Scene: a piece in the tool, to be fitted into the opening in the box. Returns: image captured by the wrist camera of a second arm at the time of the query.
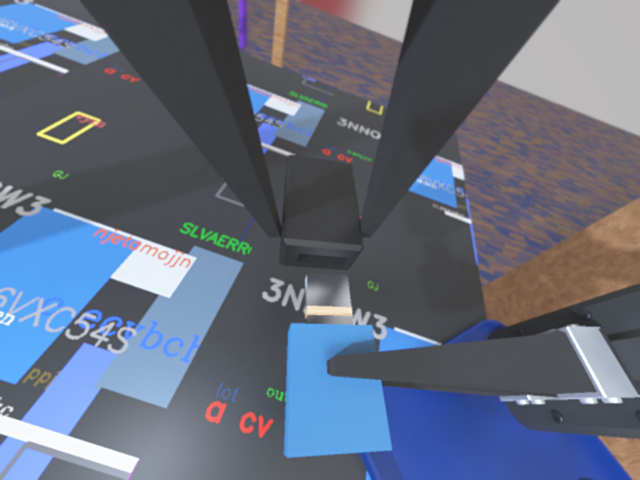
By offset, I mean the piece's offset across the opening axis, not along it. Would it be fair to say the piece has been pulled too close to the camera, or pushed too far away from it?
pushed
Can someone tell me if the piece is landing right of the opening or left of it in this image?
It's landing right of it.
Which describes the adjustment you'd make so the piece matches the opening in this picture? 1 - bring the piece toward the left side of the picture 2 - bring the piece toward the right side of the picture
1
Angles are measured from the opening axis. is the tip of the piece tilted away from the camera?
yes
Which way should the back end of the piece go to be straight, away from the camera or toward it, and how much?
Away from the camera, 3 degrees.
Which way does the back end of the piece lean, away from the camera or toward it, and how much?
Toward the camera, 3 degrees.
